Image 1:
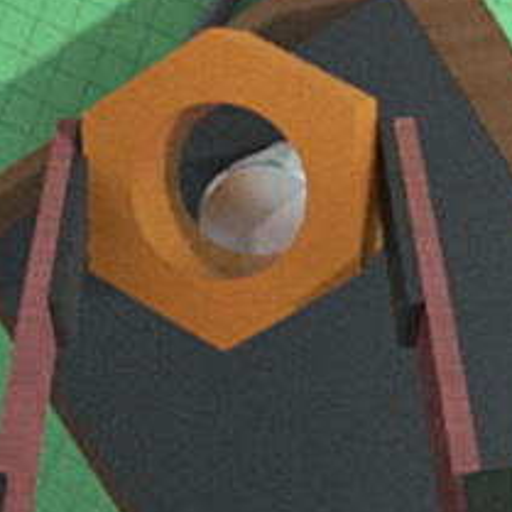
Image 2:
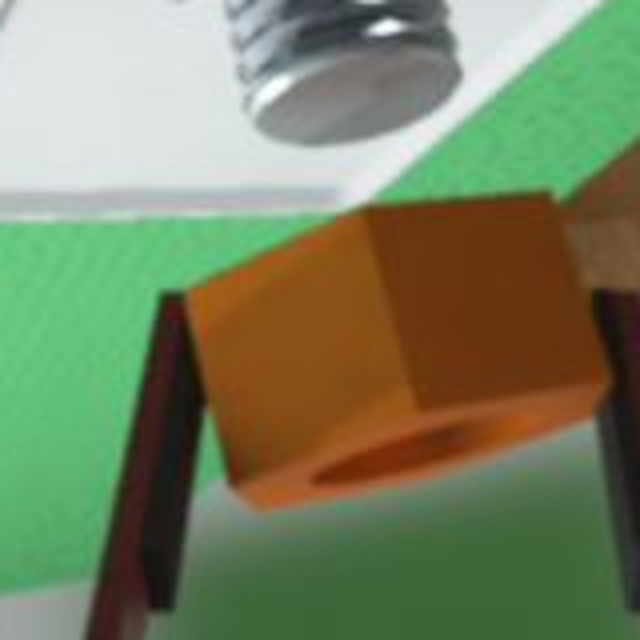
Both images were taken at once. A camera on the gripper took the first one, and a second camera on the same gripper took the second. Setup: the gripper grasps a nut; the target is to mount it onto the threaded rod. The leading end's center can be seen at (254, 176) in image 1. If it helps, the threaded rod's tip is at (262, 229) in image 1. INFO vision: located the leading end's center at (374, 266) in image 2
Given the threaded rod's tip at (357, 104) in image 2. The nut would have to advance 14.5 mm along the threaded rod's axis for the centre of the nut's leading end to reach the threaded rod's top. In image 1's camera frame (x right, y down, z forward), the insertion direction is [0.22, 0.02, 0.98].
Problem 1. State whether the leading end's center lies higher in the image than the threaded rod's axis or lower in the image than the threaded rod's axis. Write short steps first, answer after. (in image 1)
Leading end at (254, 176), threaded rod at (262, 229)
Gap along the axis ≈ 14.5 mm
Pushed straight on, it lands at (271, 165)
Its miss has a component of 63.5 px toward the top of the picture
Scale that way ≈ 5.92 px/mm
Offset = 63.5 / 5.92 = 10.7 mm
Answer: Higher

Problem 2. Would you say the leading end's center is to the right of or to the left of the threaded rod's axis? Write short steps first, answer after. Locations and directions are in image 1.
Leading end at (254, 176), threaded rod at (262, 229)
Gap along the axis ≈ 14.5 mm
Pushed straight on, it lands at (271, 165)
Its miss has a component of 9.0 px to the right
Scale that way ≈ 5.9 px/mm
Offset = 9.0 / 5.9 = 1.5 mm
Answer: Right

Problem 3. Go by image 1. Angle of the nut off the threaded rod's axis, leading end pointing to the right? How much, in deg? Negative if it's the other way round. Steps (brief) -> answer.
Leading end at (254, 176)
20 mm back along its center line: (217, 191)
If it were straight, that would be at (224, 193)
The difference has a component of 7.0 px to the left
At about 7.22 px/mm, that's 7.0 / 7.22 = 1.0 mm
Its back end leans asin(1.0 / 20) = 3° that way, so its leading end points to the right
Answer: 3
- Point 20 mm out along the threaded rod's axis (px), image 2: (399, 284)
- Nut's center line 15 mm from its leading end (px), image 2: (411, 400)
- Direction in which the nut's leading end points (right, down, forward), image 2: [-0.26, -0.90, 0.34]
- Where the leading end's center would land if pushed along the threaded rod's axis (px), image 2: (347, 144)

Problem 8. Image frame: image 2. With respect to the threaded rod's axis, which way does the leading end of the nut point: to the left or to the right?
Left

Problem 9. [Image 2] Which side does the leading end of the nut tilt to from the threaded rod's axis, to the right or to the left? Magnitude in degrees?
3° left
